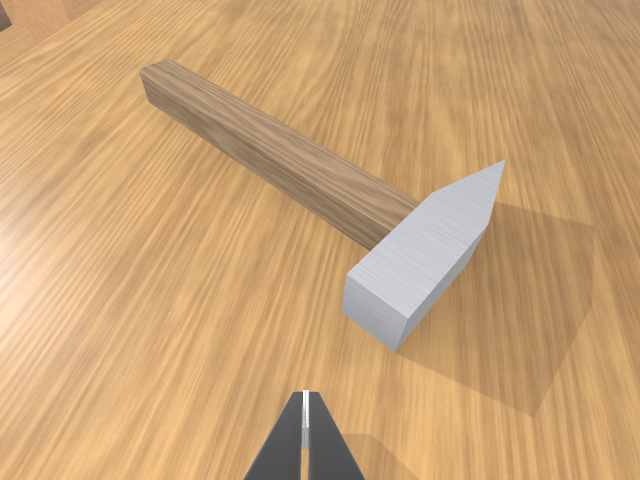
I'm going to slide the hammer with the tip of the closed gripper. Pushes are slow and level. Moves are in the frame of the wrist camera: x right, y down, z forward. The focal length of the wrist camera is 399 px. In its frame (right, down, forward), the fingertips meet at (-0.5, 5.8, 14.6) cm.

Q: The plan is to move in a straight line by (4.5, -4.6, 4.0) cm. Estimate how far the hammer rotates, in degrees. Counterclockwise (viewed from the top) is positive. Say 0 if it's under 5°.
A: 9

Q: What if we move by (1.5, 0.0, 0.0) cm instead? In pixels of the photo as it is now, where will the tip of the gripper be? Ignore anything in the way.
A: (347, 400)
